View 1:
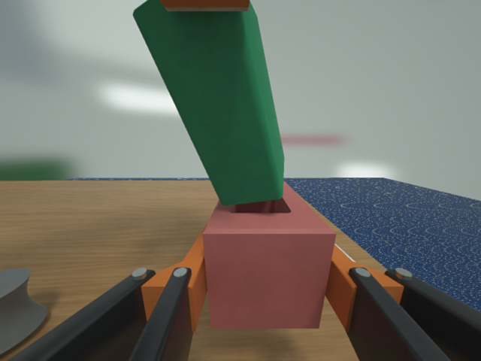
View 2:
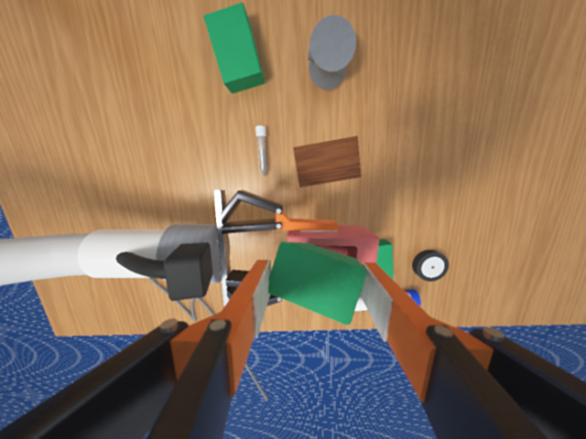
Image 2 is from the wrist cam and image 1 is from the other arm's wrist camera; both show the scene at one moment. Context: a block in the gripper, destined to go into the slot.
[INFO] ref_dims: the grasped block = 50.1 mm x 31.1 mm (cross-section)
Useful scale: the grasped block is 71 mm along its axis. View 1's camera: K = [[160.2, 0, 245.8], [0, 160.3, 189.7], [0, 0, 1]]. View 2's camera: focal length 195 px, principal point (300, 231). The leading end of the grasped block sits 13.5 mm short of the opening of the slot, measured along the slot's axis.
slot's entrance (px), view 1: (256, 196)
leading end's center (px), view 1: (257, 177)
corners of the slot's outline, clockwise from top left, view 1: (234, 186), (275, 186), (292, 213), (227, 213)
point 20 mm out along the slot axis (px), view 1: (257, 165)
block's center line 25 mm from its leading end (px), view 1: (245, 136)
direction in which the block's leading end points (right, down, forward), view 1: [0.29, 0.83, 0.48]
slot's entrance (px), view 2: (329, 261)
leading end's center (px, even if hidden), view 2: (326, 267)
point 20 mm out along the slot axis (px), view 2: (333, 270)
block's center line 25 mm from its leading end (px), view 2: (323, 270)
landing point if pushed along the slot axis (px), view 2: (324, 261)
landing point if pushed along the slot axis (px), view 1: (257, 199)
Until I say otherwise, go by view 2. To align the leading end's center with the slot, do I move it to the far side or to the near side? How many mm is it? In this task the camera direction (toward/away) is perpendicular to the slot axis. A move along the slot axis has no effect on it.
2 mm to the far side
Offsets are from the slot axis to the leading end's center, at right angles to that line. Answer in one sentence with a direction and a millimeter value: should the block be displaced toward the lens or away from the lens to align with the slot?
It should be displaced 2 mm away from the lens.
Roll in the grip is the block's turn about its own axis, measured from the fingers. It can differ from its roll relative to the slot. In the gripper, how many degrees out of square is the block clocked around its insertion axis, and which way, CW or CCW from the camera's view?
17° CW
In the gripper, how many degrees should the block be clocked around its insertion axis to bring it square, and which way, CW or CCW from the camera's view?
17° CCW
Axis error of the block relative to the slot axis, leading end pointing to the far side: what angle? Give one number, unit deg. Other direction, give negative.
+21
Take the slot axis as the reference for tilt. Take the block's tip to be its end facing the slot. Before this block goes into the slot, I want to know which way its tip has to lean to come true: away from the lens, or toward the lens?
Toward the lens
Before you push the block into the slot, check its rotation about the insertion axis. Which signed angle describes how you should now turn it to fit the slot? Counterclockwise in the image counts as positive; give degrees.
+15°
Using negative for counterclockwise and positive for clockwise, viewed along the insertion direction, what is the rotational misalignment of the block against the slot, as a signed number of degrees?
+15°
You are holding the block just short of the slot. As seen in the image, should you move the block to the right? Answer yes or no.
Yes
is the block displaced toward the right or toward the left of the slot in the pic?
toward the left
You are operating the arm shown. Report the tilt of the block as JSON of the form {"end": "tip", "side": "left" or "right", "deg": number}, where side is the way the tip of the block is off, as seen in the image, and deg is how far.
{"end": "tip", "side": "right", "deg": 7}
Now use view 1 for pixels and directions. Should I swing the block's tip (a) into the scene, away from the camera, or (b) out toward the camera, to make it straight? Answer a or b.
b
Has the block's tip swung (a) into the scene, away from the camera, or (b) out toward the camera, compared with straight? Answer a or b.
a
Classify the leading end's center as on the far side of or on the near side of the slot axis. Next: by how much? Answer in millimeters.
5 mm to the near side
